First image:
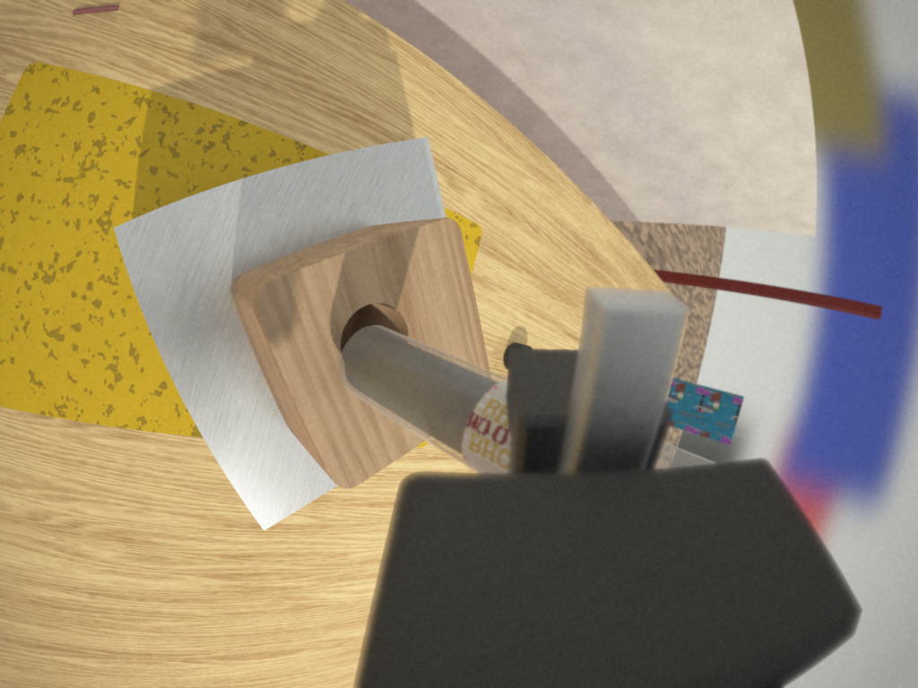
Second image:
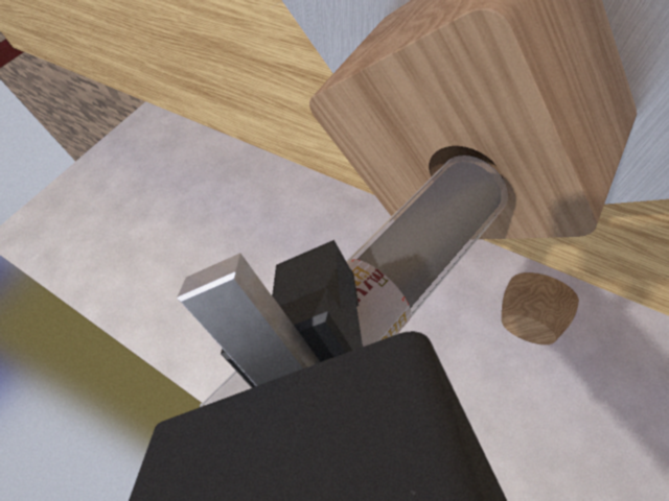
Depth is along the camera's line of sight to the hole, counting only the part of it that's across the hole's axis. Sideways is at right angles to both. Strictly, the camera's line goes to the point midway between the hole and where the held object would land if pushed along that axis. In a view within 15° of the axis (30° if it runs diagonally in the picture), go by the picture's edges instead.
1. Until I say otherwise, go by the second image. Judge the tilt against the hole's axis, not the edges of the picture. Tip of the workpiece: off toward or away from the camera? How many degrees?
Away, 2°
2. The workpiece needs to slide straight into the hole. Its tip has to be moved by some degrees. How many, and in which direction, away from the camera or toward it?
2 degrees, toward the camera.
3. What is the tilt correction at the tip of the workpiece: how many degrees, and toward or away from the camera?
2° toward the camera
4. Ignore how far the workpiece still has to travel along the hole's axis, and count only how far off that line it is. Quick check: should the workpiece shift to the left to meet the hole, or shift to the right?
It should shift to the left.
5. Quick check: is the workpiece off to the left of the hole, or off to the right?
It's off to the right.
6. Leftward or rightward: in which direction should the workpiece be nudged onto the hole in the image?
Leftward
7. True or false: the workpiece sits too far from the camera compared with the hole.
False
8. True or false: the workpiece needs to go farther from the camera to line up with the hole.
True
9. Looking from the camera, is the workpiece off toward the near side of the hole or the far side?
Near side
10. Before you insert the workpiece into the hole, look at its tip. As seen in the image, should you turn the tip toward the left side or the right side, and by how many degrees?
The left side, 10 degrees
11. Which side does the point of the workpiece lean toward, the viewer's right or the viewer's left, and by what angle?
The viewer's right, 10°
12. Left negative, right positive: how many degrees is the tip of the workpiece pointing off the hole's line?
10°
